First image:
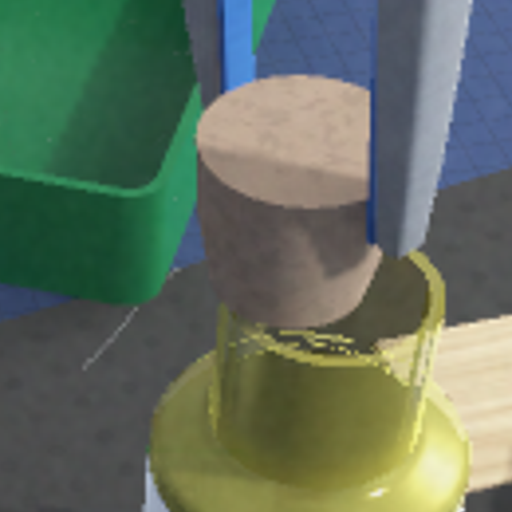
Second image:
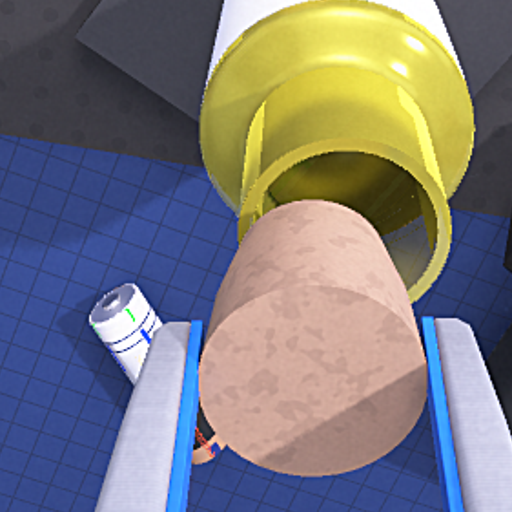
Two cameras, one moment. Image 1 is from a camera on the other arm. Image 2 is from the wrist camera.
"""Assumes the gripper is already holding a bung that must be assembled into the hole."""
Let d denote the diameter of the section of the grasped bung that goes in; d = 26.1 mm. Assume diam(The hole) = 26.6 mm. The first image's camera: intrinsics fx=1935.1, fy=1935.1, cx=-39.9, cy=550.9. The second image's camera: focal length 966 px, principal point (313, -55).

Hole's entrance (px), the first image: (333, 290)
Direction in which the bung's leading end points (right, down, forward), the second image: [-0.01, -0.29, 0.96]
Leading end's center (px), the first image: (287, 275)
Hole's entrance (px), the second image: (344, 234)

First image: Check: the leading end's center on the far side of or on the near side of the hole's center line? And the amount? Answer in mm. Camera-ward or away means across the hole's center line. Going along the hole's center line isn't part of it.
Far side, 0.3 mm
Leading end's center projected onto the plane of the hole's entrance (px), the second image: (311, 260)

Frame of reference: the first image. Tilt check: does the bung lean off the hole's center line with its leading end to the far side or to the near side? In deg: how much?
0°
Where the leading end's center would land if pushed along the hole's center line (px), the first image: (286, 283)
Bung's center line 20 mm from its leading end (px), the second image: (312, 366)
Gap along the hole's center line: 1.4 mm
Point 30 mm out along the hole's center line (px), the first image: (360, 109)
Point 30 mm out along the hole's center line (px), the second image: (356, 387)

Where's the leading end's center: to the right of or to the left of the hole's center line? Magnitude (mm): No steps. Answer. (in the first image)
Left, 6.4 mm
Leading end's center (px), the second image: (311, 266)
